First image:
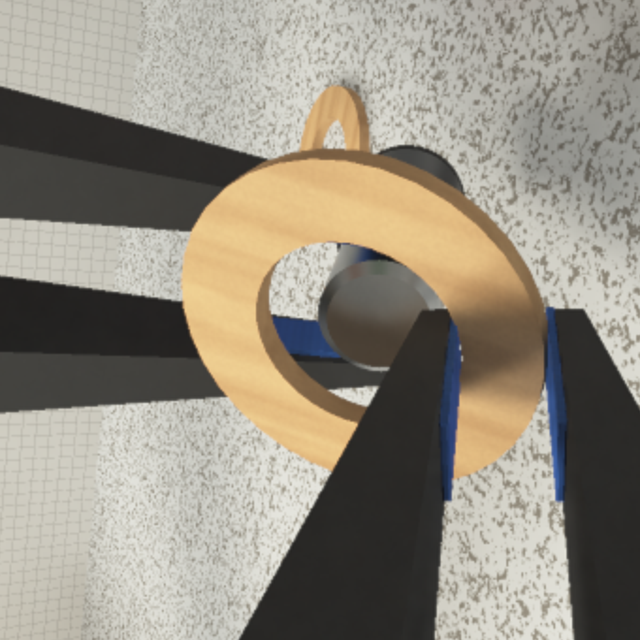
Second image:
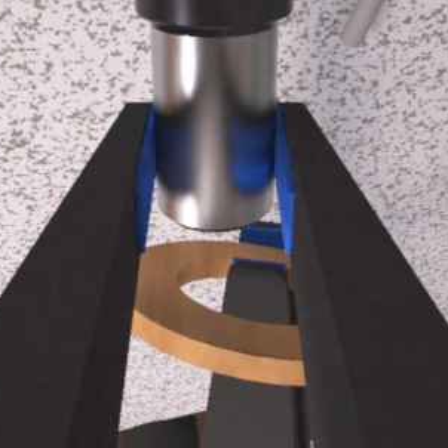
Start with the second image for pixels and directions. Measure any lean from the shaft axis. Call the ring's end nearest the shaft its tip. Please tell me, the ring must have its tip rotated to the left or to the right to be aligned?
To the left.
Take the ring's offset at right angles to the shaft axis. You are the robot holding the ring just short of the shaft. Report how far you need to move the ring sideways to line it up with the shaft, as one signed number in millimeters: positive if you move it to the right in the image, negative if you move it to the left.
-9.1 mm
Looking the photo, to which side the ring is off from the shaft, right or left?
Right
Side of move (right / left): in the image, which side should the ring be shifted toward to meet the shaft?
Left
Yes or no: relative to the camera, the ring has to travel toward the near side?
No
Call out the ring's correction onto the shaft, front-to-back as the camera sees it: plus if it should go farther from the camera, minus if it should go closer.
+0.6 mm
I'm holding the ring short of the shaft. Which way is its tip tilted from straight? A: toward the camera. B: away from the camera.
B
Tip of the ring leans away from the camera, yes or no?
Yes
